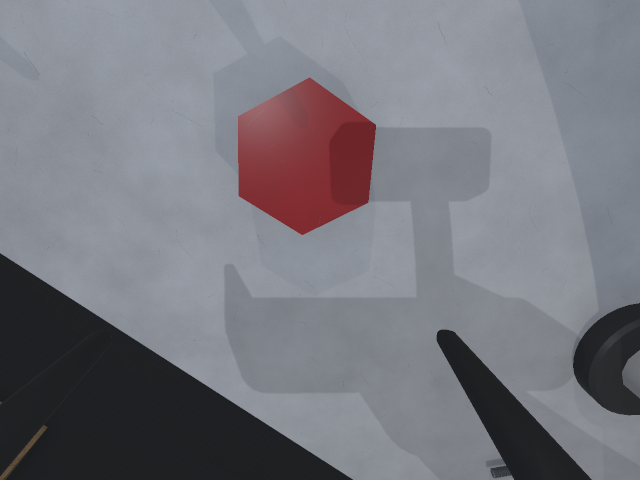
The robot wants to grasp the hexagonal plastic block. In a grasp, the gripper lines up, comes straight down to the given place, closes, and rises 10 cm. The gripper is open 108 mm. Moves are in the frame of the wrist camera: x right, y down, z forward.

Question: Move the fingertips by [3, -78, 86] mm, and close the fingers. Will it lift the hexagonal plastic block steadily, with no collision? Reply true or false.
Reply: true

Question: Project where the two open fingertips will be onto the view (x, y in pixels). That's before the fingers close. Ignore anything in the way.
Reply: [204, 157] and [394, 160]

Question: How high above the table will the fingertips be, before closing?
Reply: 30 mm

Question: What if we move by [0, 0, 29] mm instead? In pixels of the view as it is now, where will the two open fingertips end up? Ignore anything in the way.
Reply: [152, 318] and [414, 318]

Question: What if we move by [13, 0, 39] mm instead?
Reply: [192, 313] and [437, 313]

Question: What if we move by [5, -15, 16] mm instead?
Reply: [149, 284] and [435, 285]
